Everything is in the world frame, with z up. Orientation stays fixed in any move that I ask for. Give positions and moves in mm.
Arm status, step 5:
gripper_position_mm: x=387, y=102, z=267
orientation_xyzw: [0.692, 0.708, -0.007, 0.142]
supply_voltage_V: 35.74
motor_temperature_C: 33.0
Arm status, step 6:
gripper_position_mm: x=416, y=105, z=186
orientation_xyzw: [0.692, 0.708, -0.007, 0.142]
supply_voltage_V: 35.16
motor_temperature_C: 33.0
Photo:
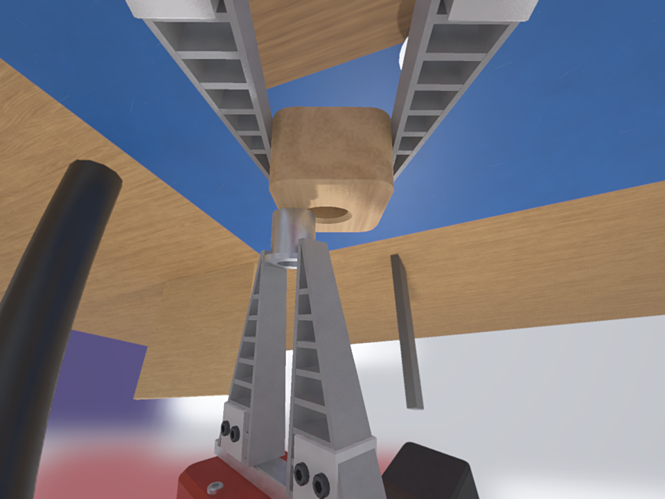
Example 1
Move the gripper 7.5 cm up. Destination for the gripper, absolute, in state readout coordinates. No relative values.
x=416, y=105, z=261

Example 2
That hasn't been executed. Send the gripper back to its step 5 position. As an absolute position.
x=387, y=102, z=267
